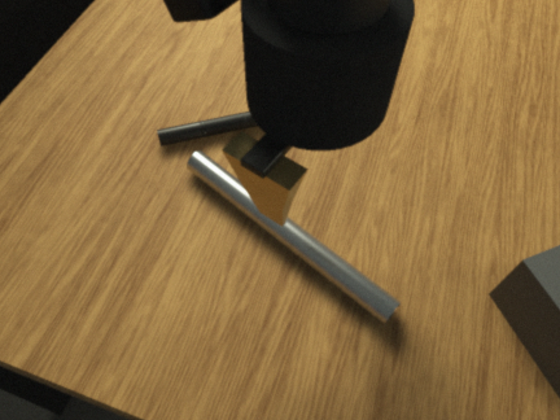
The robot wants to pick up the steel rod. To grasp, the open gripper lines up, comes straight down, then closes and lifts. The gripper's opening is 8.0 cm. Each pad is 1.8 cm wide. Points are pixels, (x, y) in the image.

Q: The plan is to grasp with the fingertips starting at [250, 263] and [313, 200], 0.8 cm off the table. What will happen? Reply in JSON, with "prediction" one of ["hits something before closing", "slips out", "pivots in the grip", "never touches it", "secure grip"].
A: {"prediction": "secure grip"}
